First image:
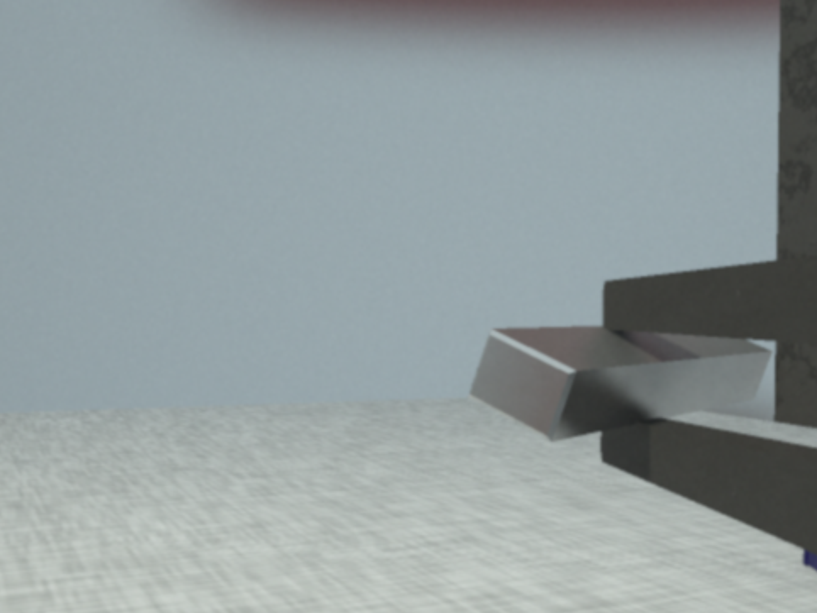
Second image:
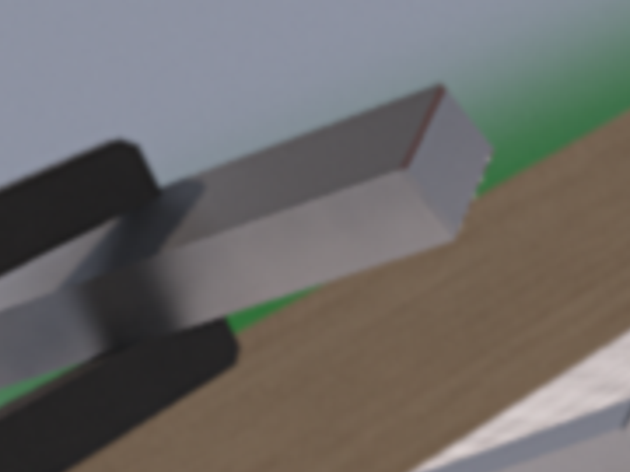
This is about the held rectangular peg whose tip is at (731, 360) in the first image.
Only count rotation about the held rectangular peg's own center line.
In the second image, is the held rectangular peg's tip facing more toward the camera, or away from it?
toward
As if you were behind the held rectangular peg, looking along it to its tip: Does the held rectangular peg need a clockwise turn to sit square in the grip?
no
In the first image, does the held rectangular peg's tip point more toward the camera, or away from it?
away
